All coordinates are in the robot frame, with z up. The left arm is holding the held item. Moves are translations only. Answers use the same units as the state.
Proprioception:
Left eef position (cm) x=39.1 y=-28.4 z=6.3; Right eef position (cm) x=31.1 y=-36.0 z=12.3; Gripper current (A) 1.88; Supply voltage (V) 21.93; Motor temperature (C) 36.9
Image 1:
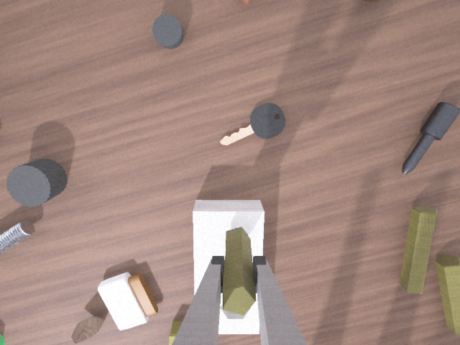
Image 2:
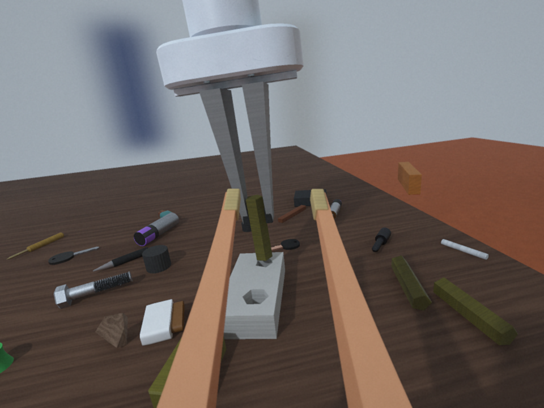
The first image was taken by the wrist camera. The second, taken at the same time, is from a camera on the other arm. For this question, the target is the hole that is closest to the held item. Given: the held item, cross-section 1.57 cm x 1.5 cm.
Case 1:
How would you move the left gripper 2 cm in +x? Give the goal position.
x=41.1 y=-28.4 z=6.3

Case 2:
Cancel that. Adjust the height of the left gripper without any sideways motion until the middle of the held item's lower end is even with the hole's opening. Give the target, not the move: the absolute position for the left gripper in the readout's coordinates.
x=39.1 y=-28.4 z=5.9
